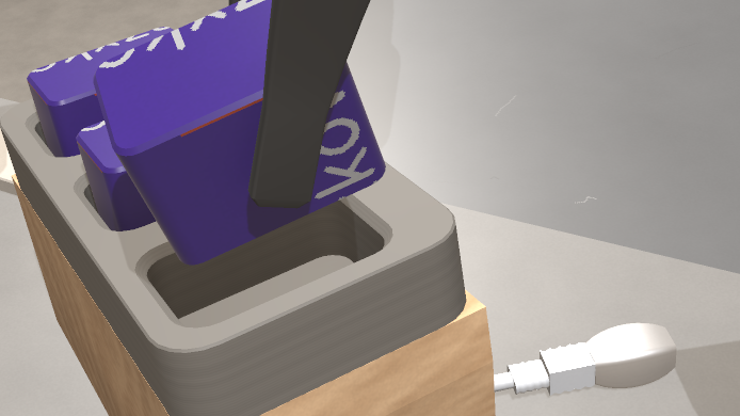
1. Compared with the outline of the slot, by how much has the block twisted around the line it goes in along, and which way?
Clockwise, 13°.
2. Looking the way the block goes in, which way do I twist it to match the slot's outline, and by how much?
Counterclockwise, 13°
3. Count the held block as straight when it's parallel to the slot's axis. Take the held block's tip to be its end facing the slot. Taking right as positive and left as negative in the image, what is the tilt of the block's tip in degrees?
10°
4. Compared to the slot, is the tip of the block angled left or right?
Right.
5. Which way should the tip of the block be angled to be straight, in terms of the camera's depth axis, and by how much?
Toward the camera, 15°
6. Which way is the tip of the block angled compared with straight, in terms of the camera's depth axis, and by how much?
Away from the camera, 15°
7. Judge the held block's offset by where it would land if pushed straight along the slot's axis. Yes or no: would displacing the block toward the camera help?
No
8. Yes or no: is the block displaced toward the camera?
Yes
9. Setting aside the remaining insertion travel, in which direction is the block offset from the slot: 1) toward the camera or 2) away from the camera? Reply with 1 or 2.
1
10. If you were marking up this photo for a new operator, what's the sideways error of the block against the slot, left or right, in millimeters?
Right, 4.2 mm
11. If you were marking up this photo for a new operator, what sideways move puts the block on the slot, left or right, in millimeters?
Left, 4.2 mm
